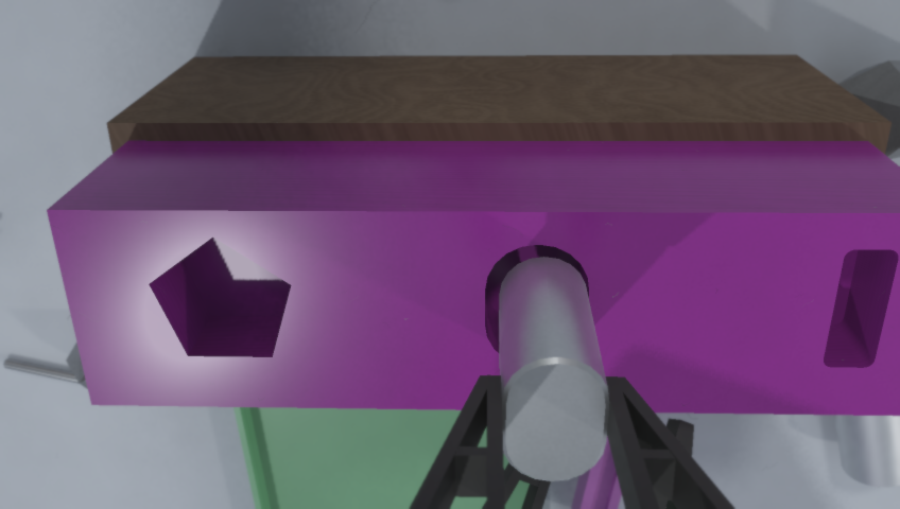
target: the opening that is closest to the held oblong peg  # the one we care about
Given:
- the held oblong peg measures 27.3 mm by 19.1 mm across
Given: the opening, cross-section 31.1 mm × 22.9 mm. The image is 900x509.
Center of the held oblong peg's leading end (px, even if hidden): [542, 310]
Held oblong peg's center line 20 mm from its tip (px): [547, 359]
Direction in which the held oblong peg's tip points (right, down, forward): [0.04, -0.43, 0.90]
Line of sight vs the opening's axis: 29 degrees
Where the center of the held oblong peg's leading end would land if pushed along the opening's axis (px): [541, 308]
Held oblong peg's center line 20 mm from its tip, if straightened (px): [547, 359]
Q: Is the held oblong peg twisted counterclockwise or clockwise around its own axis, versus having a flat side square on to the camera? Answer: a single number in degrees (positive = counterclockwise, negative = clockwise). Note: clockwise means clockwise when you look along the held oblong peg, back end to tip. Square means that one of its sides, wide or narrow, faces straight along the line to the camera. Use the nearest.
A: -7
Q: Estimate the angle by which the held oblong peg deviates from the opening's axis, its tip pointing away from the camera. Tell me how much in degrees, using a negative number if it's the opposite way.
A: 0
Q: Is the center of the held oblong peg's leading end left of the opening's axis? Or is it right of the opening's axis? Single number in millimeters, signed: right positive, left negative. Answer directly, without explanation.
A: 1.2
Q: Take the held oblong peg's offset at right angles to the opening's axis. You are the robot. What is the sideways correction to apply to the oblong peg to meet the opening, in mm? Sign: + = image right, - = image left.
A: -1.2 mm
